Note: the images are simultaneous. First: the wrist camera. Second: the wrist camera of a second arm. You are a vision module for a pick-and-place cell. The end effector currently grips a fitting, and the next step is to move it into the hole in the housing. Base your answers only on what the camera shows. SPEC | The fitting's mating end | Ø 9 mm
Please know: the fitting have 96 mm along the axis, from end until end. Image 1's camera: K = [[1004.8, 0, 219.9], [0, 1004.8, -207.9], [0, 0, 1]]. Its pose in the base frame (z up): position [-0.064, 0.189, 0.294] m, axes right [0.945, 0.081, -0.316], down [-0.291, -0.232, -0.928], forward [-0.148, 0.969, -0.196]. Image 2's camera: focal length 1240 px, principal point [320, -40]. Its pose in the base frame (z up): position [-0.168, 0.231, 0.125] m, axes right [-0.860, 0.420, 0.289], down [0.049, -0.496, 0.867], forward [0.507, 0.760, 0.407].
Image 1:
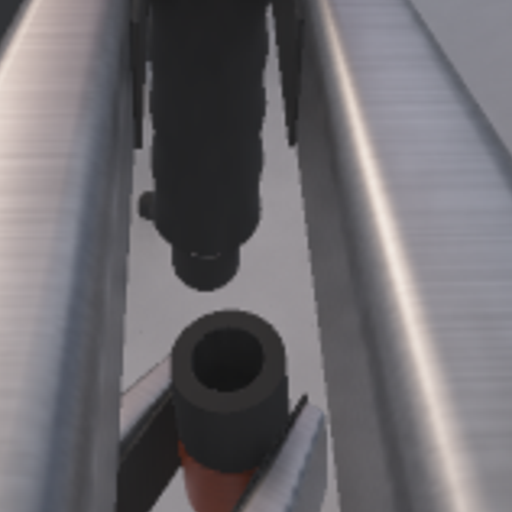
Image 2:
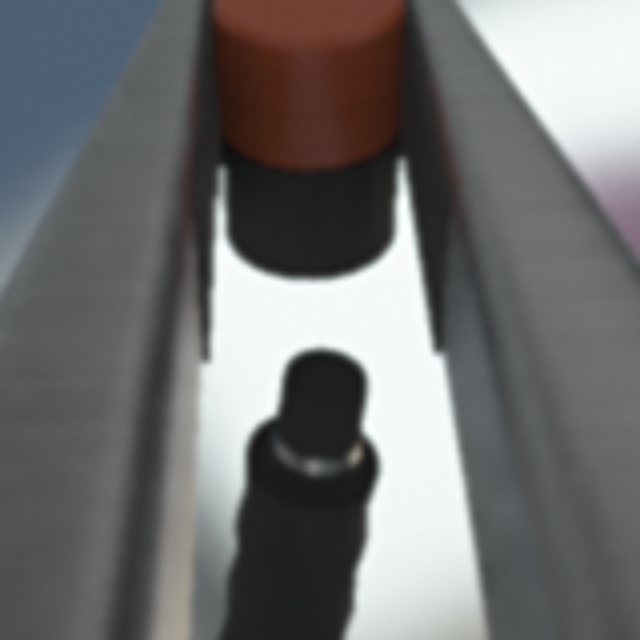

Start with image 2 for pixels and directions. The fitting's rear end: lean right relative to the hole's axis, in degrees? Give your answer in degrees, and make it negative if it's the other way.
-8

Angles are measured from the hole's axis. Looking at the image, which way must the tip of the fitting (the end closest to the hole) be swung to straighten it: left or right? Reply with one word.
left

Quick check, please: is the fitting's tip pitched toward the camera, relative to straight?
No

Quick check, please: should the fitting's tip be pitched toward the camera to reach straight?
Yes

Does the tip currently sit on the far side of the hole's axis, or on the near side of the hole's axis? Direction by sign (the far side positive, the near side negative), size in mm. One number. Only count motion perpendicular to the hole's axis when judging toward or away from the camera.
-0.9

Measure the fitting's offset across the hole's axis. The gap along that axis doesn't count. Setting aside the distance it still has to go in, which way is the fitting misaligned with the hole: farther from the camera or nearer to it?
Nearer

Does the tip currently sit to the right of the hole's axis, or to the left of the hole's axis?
right

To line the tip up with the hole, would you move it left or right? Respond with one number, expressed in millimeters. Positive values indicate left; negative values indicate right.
1.4
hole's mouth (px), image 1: [227, 358]
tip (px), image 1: [205, 262]
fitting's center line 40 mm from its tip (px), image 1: [208, 28]
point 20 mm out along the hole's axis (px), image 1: [216, 246]
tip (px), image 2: [326, 375]
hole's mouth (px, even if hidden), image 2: [311, 225]
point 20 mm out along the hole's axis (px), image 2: [313, 388]
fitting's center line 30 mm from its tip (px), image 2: [290, 598]
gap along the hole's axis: 17.4 mm
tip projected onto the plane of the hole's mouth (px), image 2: [326, 231]
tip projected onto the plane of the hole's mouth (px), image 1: [215, 359]
